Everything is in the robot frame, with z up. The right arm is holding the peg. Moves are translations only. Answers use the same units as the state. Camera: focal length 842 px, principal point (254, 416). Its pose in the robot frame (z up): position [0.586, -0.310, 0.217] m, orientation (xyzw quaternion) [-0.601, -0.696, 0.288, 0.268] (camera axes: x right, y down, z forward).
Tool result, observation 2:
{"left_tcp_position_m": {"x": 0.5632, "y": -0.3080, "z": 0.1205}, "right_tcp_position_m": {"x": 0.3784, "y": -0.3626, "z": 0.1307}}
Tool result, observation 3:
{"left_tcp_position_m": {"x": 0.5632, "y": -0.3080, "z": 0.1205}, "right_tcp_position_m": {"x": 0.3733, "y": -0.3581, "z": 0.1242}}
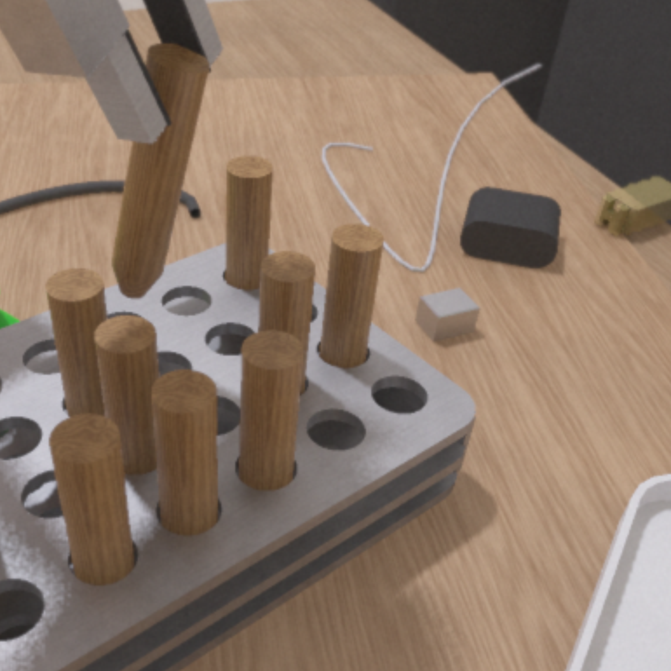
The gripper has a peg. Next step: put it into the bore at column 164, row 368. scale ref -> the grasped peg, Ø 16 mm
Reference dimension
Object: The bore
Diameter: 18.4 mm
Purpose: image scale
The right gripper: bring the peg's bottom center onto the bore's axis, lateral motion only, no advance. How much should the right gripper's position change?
{"x": 0.0039, "y": 0.0097, "z": 0.0000}

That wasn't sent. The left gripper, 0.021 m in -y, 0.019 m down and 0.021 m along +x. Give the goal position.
{"x": 0.5842, "y": -0.3290, "z": 0.1015}
